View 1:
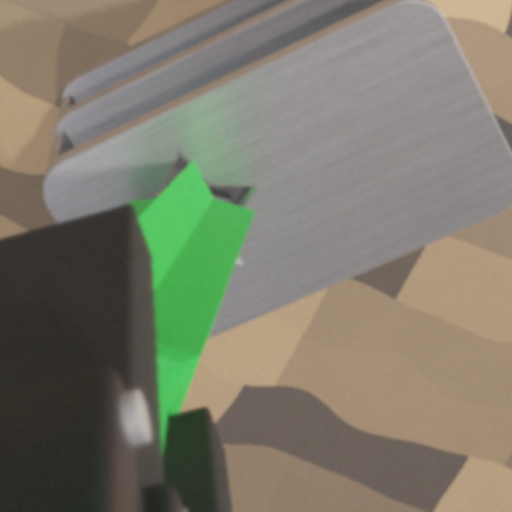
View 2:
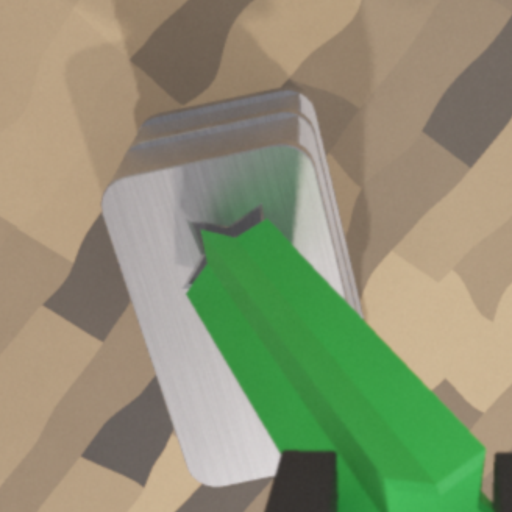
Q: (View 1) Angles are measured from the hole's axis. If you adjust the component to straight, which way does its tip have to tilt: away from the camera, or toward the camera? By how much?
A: Toward the camera, 19 degrees

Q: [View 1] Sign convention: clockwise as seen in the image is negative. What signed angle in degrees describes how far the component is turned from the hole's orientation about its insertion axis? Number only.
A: -11

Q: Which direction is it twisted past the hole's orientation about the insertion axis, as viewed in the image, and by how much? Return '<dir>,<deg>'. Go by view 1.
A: clockwise,11

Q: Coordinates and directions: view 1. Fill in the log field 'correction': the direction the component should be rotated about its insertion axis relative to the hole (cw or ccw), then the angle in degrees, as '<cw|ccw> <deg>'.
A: ccw 11

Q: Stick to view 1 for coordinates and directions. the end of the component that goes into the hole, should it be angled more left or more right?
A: left

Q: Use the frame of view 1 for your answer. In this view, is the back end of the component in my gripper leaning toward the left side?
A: Yes
